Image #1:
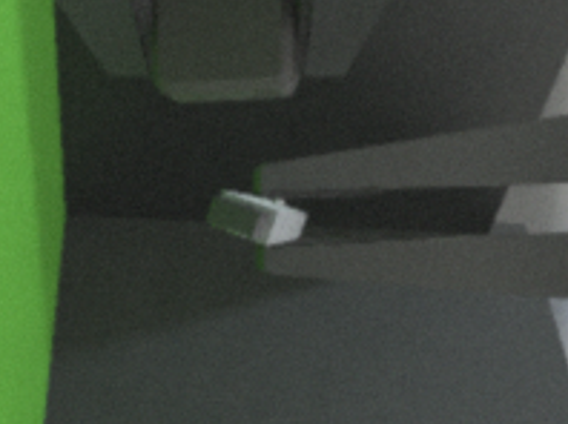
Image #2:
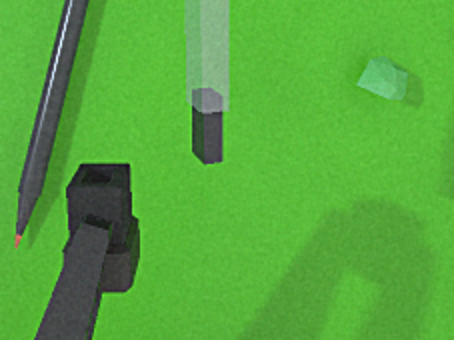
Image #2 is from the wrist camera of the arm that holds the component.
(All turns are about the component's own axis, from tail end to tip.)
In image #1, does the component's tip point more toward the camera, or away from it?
Toward

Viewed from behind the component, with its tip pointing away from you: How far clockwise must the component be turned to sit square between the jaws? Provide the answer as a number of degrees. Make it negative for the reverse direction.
21.9

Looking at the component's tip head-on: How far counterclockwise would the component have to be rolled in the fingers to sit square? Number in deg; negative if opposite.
21.9

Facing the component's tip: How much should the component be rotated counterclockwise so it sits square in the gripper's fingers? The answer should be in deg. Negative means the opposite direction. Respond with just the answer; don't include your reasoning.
21.9

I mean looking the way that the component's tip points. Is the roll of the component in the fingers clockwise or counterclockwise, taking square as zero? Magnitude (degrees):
21.9 deg counterclockwise
